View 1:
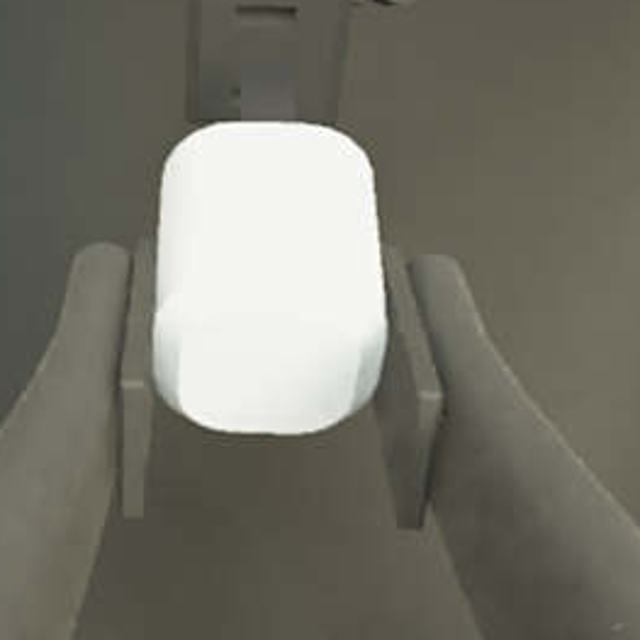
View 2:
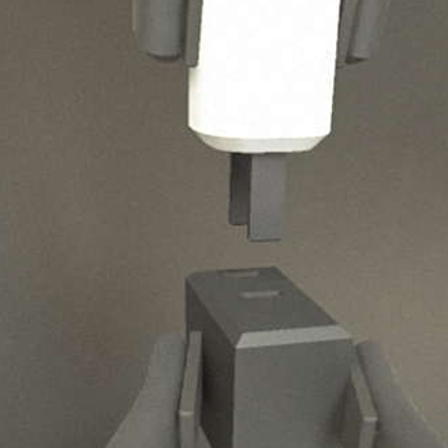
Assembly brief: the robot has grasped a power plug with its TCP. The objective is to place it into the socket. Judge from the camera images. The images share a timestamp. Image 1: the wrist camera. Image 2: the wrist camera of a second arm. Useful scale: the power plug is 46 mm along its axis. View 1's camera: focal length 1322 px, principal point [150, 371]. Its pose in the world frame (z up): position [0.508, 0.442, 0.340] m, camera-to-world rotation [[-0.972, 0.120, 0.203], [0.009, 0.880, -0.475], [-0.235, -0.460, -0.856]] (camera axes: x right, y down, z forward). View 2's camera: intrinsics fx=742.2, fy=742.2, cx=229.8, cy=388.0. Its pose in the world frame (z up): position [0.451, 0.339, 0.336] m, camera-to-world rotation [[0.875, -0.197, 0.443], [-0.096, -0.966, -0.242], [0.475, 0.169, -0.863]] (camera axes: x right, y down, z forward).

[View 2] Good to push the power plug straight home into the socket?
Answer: Yes. It's lined up and straight, so slide it straight in.
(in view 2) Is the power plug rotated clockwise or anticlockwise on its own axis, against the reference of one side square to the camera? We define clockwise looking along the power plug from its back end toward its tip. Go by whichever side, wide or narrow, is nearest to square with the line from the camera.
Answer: anticlockwise
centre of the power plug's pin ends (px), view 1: [263, 105]
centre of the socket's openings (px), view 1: [262, 57]
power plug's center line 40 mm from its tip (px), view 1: [266, 335]
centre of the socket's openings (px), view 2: [252, 283]
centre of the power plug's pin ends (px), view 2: [254, 232]
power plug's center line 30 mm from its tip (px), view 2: [260, 62]
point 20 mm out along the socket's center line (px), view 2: [256, 181]
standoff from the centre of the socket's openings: 10.3 mm
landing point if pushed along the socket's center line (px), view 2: [252, 283]
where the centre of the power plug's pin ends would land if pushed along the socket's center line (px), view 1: [262, 57]
